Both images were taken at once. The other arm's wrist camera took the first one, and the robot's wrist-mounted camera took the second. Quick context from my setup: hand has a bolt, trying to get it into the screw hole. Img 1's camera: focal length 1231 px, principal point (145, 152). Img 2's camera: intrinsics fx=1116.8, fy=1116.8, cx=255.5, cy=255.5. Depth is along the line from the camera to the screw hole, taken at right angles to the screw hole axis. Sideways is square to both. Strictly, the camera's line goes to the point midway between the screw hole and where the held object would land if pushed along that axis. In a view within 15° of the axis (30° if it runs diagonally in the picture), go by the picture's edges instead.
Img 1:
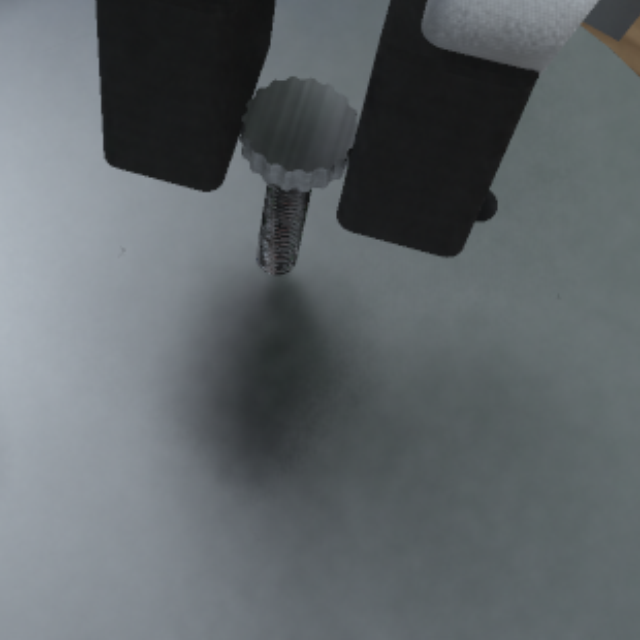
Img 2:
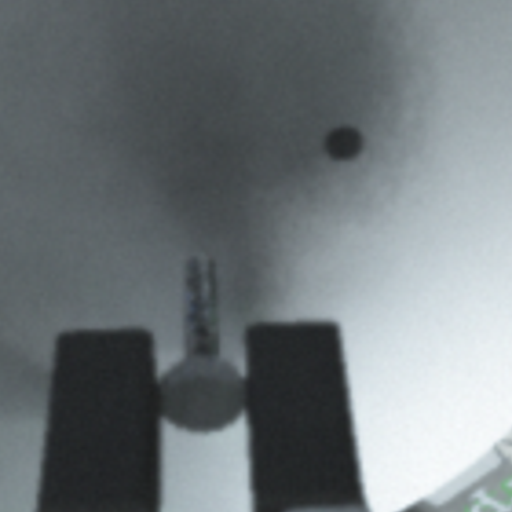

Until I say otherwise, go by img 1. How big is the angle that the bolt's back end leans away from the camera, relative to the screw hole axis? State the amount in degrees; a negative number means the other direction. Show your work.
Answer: Tip at (276, 258)
20 mm back along its center line: (297, 143)
If it were straight, that would be at (299, 137)
The difference has a component of 6.3 px nearer to the camera
At about 9.66 px/mm, that's 6.3 / 9.66 = 0.7 mm
Its back end leans asin(0.7 / 20) = 2° that way, so its tip points further from the camera
Answer: -2
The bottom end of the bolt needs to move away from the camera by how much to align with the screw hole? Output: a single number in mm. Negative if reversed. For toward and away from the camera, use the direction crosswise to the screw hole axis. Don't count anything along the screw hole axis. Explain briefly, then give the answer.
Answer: Img 1: tip at (276, 258), screw hole at (473, 202)
Img 2: tip at (200, 264), screw hole at (343, 143)
Let g be the gap along the axis, d the offset away from img 1's camera, and s the offset to the right in img 1
s ≈ -16.9 mm
In img 1 it looks -12.2 mm out along the axis: 0.59 g + 0.8 d + 0.09 s = -12.2
In img 2 it looks 10.9 mm out along the axis: 0.56 g - 0.8 d + 0.21 s = 10.9
Solving: g = 3.3 mm, d = -15.8 mm
Answer: 15.8
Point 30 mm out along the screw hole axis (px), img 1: (555, 6)
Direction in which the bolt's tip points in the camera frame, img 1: [0.00, 0.55, 0.83]
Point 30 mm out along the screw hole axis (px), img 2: (378, 315)
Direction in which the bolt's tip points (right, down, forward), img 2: [-0.05, -0.66, 0.75]
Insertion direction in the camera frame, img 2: [-0.05, -0.63, 0.77]
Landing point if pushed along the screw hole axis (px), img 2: (199, 248)
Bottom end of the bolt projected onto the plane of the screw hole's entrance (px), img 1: (273, 275)
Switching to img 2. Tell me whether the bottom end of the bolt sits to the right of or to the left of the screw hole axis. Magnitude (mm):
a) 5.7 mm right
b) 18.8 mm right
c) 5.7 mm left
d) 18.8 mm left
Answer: d
